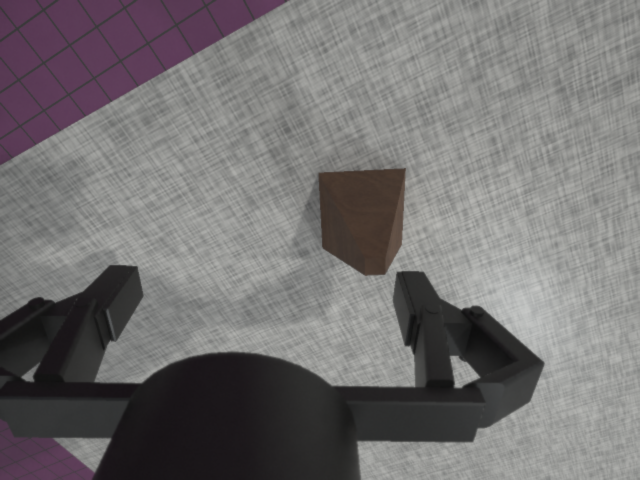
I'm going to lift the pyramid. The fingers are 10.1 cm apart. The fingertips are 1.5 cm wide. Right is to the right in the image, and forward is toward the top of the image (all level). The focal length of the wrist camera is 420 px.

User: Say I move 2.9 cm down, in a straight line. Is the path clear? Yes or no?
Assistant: No

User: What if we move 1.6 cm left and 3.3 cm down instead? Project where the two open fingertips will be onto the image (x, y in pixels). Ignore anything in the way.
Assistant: (131, 241) and (348, 246)

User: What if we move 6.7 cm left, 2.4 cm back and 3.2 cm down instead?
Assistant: (36, 285) and (244, 289)
